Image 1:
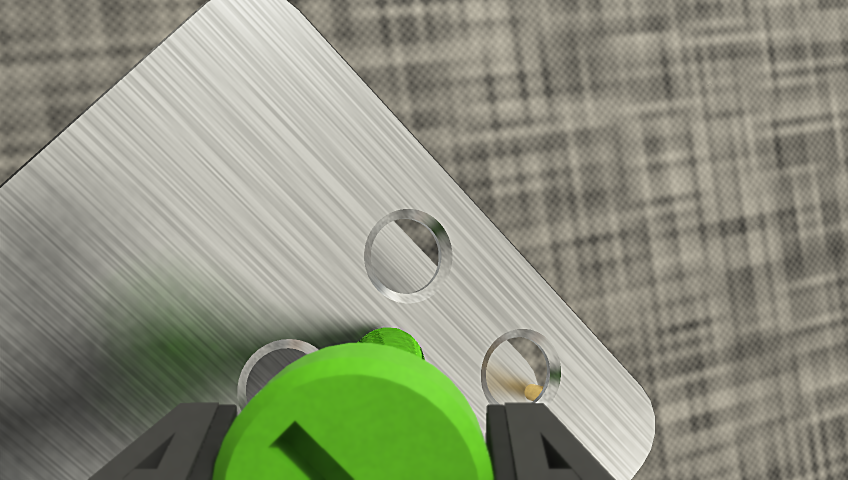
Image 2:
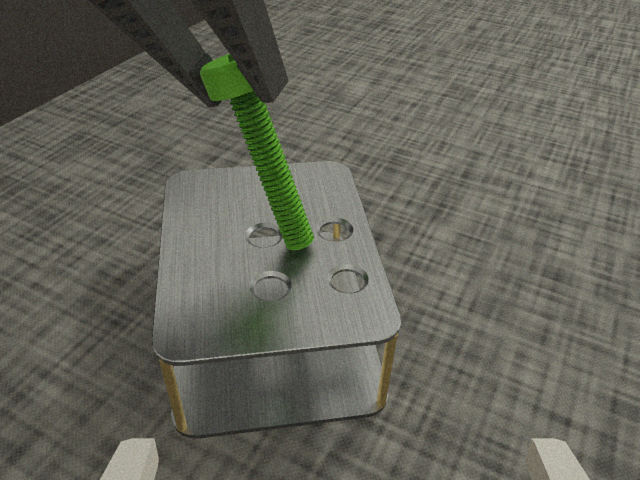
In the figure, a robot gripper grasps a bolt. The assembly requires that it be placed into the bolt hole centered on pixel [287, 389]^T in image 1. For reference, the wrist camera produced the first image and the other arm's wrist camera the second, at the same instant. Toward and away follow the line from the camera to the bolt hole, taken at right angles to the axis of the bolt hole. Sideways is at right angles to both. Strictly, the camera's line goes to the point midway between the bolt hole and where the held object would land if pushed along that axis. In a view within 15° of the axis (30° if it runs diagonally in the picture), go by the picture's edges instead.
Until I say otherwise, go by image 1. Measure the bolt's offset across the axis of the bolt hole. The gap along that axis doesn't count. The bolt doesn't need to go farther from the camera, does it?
No, it doesn't.
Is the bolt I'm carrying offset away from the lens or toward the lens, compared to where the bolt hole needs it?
It's offset away from the lens.
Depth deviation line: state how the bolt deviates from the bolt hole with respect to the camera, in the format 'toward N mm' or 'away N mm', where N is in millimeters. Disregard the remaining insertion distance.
away 17.2 mm
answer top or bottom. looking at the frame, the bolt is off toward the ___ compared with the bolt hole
top
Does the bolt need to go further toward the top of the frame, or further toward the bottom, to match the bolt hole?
Further toward the bottom
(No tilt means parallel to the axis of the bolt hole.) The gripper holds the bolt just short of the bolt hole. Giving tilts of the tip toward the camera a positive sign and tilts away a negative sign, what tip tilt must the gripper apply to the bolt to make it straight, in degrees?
+19°
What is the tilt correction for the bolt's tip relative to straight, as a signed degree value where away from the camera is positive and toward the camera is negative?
-19°
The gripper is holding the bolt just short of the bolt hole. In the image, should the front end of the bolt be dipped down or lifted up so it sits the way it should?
down
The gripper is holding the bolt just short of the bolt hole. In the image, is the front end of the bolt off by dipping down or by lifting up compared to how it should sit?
up
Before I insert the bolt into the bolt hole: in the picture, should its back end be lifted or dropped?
Lifted
